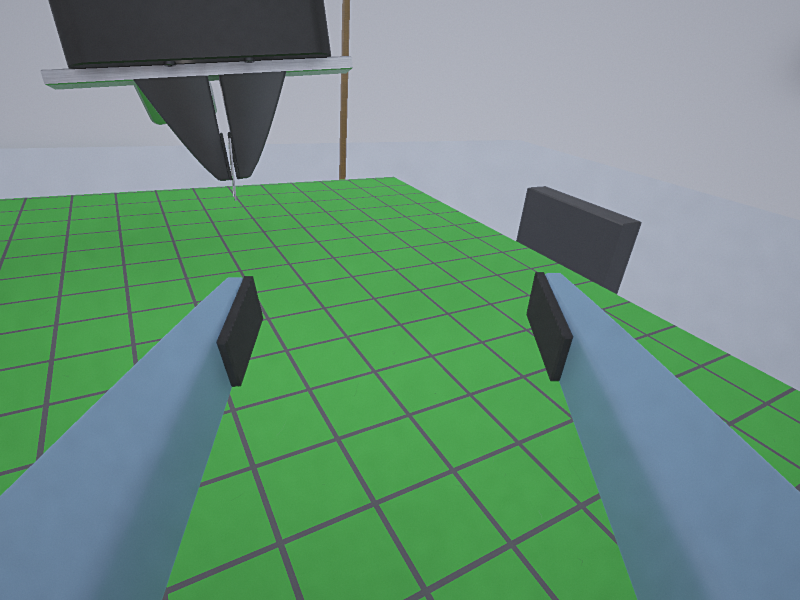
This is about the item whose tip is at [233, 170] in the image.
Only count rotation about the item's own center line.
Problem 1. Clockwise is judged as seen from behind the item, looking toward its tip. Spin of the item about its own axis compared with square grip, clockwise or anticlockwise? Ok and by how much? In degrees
anticlockwise, 6°
